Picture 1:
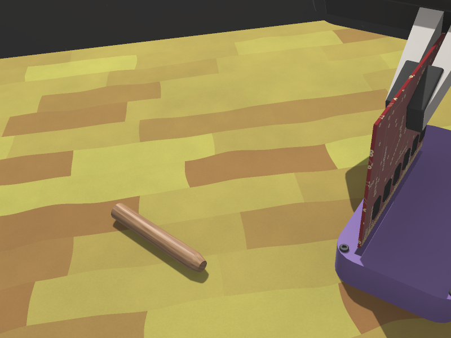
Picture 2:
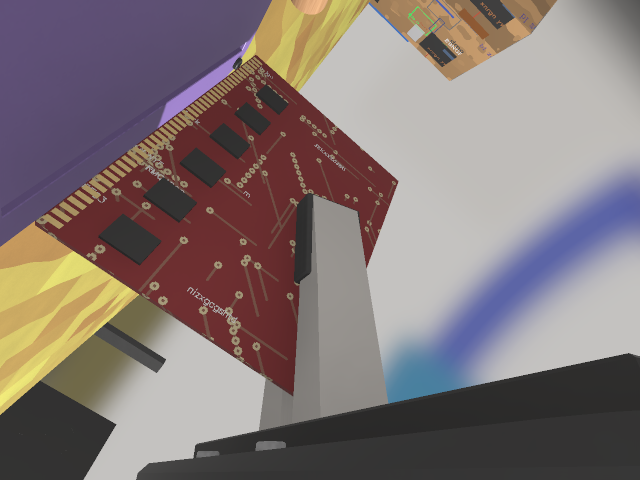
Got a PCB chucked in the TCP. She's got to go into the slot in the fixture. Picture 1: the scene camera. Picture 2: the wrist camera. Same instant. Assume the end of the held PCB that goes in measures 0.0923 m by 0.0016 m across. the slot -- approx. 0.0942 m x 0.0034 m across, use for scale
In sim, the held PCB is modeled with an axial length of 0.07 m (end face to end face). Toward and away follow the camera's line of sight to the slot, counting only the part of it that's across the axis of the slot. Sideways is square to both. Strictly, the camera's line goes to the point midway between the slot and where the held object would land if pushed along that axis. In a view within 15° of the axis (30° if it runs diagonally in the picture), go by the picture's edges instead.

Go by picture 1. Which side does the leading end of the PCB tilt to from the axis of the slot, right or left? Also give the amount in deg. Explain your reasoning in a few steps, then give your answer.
Leading end at (393, 191)
50 mm back along its center line: (407, 110)
If it were straight, that would be at (408, 110)
The difference has a component of 0.8 px left
At about 2.27 px/mm, that's 0.8 / 2.27 = 0.4 mm
Its back end leans asin(0.4 / 50) = 0° that way
So: 0 degrees
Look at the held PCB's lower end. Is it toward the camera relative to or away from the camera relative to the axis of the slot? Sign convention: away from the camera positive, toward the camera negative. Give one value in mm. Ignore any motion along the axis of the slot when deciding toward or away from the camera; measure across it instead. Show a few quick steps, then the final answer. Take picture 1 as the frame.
Picture 1: leading end at (393, 191), slot at (392, 196)
Picture 2: leading end at (177, 114), slot at (160, 104)
Let g be the gap along the axis, d the offset away from picture 1's camera, and s the offset to the right in picture 1
s ≈ -0.2 mm
In picture 1 it looks 3.1 mm out along the axis: 0.75 g + 0.66 d = 3.1
In picture 2 it looks 4.7 mm out along the axis: 0.96 g - 0.15 d - 0.25 s = 4.7
Solving: g = 4.7 mm, d = -0.7 mm
So: -0.7
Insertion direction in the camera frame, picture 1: [0.07, 0.78, 0.62]
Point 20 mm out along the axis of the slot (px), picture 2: (221, 152)
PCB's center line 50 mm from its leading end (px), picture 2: (317, 227)
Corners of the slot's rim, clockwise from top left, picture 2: (4, 206), (245, 43), (241, 51), (6, 215)
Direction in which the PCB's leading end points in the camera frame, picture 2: [-0.77, -0.61, -0.21]
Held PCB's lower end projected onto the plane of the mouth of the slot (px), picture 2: (162, 103)
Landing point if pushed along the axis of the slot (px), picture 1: (391, 197)
